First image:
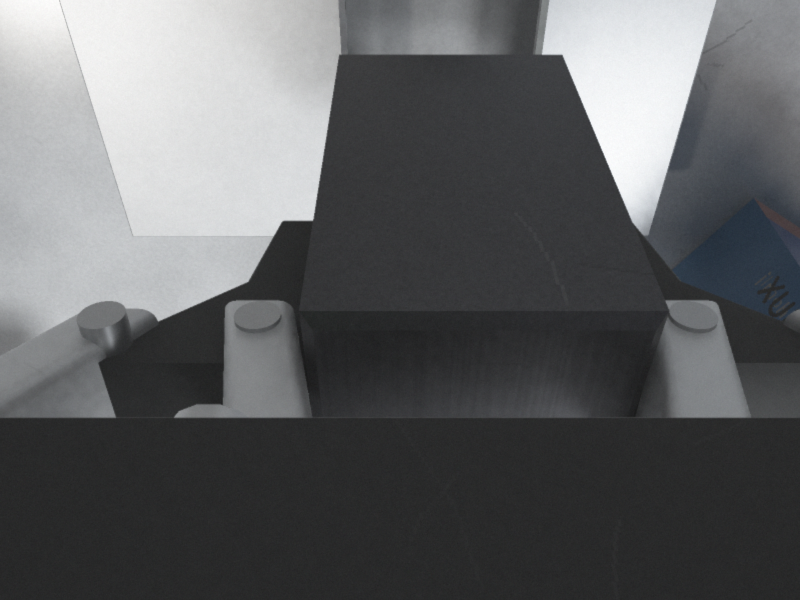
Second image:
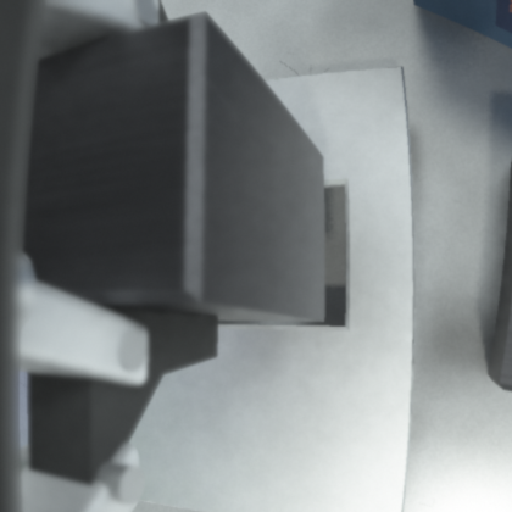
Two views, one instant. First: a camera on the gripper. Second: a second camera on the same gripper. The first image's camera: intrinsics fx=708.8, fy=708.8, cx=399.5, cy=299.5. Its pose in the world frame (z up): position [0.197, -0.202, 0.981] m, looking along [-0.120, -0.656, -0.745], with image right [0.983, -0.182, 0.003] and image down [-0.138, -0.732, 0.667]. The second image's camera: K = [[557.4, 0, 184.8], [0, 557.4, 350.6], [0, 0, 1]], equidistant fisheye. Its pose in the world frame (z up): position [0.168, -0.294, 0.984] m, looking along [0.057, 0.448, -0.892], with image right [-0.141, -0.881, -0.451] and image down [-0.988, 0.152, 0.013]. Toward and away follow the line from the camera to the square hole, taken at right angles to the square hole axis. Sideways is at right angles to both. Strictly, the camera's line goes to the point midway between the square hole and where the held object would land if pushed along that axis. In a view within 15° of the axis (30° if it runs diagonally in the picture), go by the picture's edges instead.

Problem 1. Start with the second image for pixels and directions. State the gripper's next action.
It's lined up and straight, so guide it straight in.
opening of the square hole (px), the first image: (440, 94)
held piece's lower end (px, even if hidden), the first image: (445, 149)
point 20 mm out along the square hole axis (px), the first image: (445, 151)
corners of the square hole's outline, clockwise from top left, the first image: (344, 1), (543, 0), (520, 172), (353, 173)
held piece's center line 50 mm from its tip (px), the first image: (468, 387)
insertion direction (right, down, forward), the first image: [0.00, -0.67, 0.75]
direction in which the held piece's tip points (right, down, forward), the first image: [0.00, -0.67, 0.75]
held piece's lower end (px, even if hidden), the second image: (248, 240)
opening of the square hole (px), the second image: (276, 255)
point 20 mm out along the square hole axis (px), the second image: (245, 240)
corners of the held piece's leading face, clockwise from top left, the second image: (183, 177), (319, 164), (319, 315), (180, 314)
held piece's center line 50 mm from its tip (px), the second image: (102, 175)
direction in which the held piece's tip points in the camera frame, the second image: [0.45, -0.02, 0.89]
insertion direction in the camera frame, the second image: [0.45, -0.01, 0.89]
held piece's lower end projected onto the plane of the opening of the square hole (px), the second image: (276, 254)
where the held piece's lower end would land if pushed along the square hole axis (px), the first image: (440, 95)
